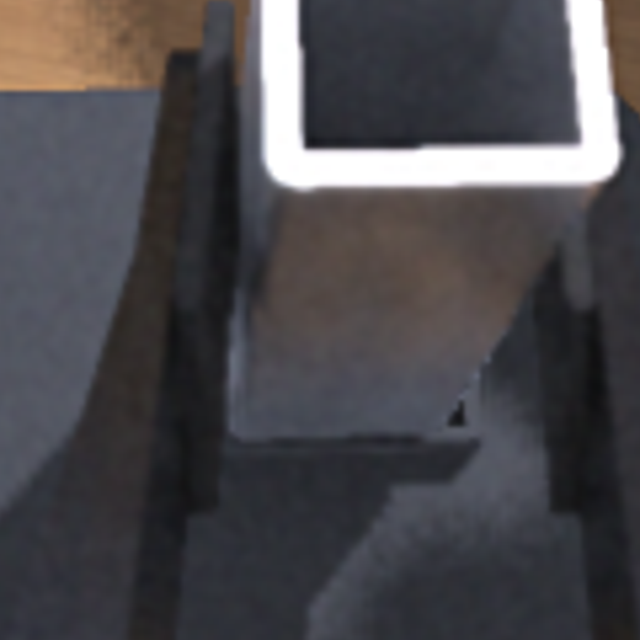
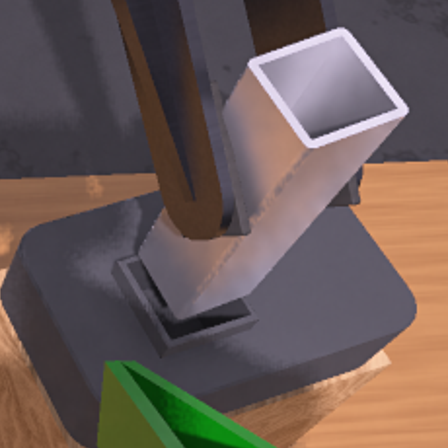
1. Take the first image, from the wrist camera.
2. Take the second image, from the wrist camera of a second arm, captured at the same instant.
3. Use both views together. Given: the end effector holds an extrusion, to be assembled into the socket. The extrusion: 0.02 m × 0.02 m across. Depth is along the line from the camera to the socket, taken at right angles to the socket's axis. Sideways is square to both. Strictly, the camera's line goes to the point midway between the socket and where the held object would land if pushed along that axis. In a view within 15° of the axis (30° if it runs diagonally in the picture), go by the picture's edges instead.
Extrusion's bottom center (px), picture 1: (334, 323)
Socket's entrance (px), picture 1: (345, 308)
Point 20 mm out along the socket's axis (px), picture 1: (341, 264)
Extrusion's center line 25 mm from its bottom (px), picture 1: (359, 248)
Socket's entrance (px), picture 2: (188, 288)
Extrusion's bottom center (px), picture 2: (194, 270)
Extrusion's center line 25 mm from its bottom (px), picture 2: (229, 221)
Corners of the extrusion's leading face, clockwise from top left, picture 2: (135, 250), (209, 222), (254, 292), (177, 321)
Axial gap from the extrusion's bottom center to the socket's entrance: 0.5 cm
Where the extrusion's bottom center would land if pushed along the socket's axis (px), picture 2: (187, 280)
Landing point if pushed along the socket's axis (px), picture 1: (335, 332)
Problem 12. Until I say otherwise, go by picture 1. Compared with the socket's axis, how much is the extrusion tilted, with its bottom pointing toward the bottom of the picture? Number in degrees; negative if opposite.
4
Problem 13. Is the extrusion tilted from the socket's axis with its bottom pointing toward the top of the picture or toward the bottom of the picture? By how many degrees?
4° down
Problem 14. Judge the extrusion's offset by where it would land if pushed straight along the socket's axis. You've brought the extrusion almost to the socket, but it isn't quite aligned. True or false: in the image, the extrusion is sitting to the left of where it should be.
True
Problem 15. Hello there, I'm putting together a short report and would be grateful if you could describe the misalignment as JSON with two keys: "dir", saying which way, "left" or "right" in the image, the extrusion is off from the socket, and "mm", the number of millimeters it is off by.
{"dir": "left", "mm": 1}
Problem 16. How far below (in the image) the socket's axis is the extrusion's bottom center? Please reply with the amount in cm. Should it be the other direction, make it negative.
0.2
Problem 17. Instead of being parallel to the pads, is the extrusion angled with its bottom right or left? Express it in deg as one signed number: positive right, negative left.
-6
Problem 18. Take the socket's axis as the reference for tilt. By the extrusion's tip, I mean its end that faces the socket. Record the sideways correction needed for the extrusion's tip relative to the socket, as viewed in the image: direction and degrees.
Right, 6°
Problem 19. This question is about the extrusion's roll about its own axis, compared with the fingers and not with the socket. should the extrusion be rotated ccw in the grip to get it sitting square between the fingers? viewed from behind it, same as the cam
no
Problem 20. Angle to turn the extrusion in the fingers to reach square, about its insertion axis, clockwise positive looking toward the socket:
+3°
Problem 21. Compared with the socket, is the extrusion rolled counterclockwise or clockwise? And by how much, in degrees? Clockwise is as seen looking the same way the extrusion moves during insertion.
1° counterclockwise
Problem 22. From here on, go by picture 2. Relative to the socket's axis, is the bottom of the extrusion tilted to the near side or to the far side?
Far side
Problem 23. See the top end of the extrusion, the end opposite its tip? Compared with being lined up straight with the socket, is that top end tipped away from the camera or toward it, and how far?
Toward the camera, 7 degrees.
